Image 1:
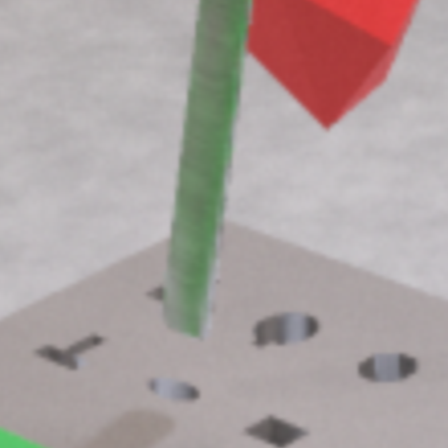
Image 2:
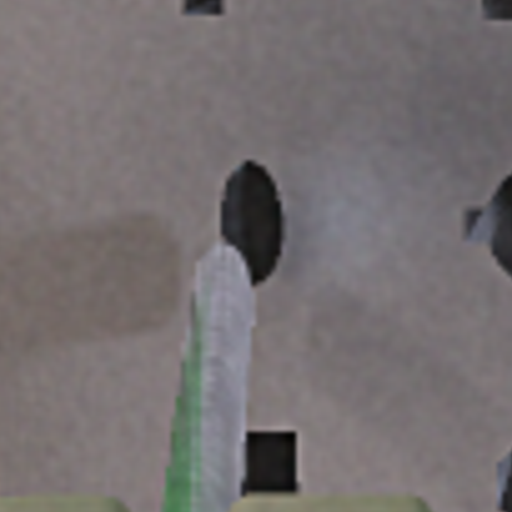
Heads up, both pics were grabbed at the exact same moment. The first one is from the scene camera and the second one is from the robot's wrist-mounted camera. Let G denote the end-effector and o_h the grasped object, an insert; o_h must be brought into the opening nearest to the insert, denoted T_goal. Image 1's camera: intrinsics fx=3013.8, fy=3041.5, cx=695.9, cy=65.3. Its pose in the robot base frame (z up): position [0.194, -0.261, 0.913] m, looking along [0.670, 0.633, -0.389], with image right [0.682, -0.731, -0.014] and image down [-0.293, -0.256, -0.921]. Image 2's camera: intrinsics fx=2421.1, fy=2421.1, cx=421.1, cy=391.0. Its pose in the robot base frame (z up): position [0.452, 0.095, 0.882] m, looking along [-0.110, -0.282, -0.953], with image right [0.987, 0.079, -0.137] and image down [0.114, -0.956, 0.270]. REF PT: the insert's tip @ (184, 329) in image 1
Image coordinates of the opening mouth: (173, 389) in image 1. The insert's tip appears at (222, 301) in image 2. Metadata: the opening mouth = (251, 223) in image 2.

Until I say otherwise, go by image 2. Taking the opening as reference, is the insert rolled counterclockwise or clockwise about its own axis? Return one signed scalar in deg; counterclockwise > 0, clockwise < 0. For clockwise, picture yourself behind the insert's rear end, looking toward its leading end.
-2
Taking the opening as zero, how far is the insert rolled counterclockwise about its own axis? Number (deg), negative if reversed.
-2
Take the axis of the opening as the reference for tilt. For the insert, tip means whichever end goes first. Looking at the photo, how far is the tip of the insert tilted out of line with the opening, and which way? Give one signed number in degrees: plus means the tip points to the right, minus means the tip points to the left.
-10°
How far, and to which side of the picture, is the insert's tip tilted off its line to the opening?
10° to the left
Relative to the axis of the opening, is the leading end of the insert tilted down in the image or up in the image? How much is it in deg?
Up, 5 deg
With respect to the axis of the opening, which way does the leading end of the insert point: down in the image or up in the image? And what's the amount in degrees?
Up, 5 deg
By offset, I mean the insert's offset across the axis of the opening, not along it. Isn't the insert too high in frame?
No
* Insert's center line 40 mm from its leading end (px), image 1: (218, 59)
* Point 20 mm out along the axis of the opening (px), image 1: (162, 262)
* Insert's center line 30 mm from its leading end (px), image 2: (206, 460)
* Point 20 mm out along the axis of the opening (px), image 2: (191, 283)
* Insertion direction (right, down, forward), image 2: [0.14, -0.27, 0.95]
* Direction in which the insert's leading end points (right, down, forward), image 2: [-0.04, -0.35, 0.93]
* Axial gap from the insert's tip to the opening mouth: 10.7 mm
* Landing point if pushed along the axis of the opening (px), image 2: (253, 268)
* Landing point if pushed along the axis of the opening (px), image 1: (190, 396)
